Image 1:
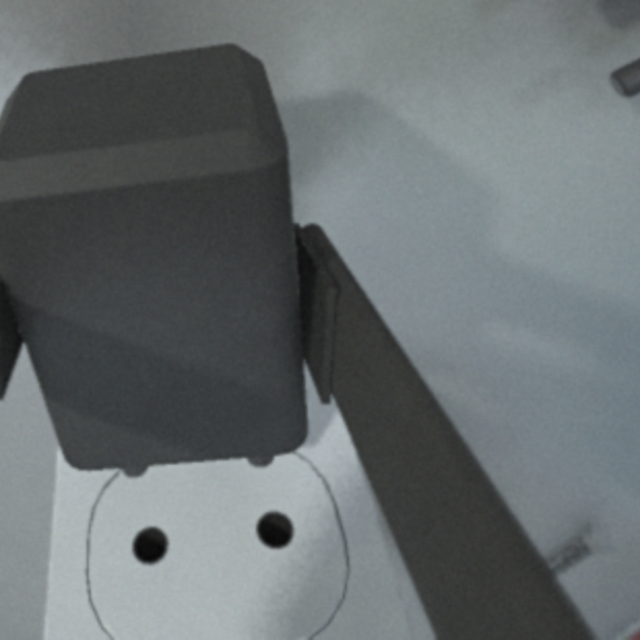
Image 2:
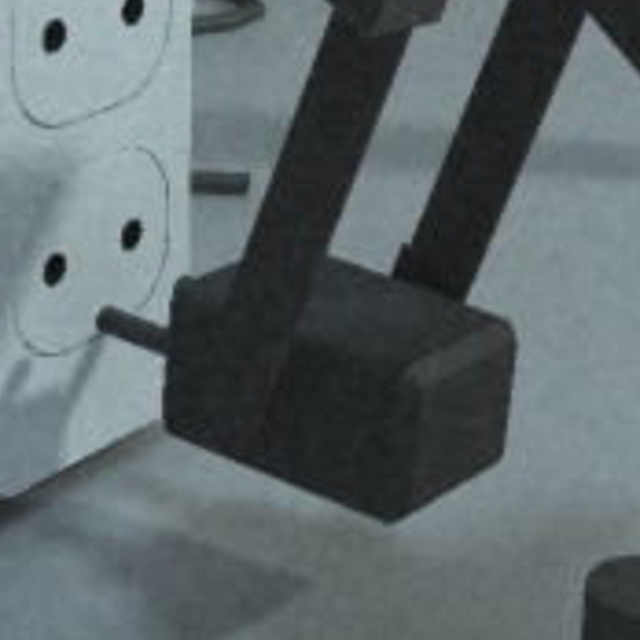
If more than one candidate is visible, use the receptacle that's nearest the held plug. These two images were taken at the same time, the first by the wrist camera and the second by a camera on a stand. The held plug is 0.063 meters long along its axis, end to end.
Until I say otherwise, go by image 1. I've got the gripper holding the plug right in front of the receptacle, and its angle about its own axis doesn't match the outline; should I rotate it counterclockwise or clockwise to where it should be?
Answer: Rotate it 2° counterclockwise.
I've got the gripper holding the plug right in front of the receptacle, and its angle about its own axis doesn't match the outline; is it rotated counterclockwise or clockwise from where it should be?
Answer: It's rotated 2° clockwise from where it should be.
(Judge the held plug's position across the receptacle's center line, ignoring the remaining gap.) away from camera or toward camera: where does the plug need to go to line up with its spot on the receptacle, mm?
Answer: toward camera, 6 mm
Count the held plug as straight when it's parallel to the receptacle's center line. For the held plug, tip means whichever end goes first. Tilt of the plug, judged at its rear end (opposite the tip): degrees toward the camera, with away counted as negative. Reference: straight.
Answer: -3°
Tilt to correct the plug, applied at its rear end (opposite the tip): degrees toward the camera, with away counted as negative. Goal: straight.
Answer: 3°
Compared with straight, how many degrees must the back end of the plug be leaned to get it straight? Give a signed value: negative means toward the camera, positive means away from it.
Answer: -3°
